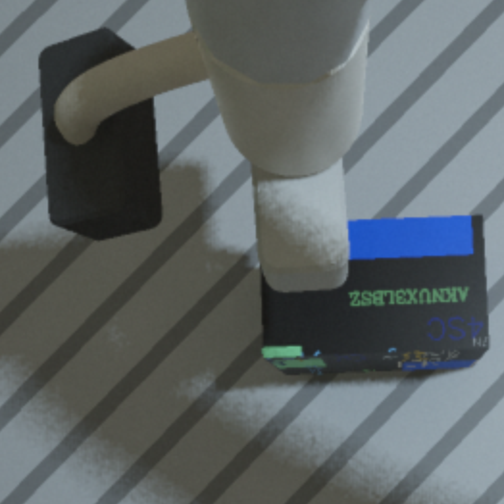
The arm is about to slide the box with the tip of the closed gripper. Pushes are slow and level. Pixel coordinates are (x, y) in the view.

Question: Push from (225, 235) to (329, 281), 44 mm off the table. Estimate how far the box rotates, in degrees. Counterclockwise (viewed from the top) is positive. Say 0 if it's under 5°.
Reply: 0
